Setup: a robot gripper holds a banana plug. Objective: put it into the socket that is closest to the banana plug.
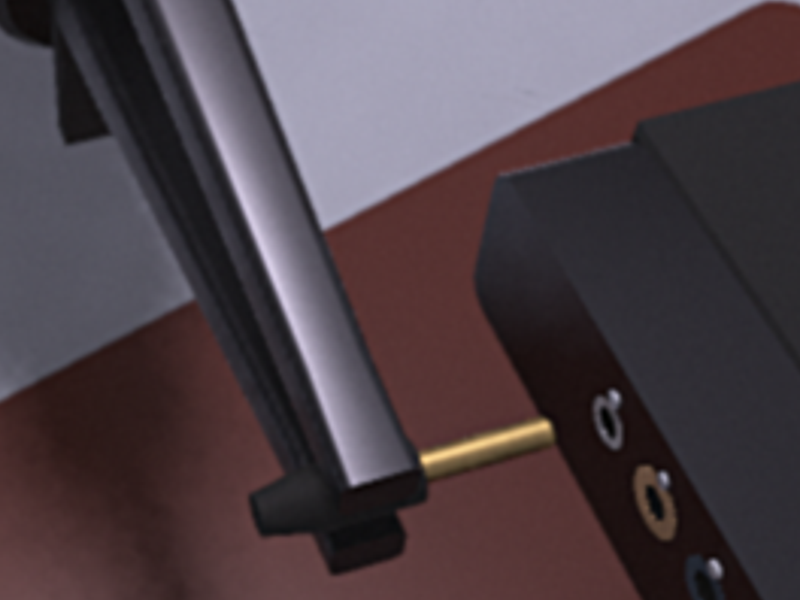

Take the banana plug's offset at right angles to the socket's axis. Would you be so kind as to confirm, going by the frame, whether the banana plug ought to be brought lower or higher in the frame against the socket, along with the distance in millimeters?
Lower, 0.9 mm
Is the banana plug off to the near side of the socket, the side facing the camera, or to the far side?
near
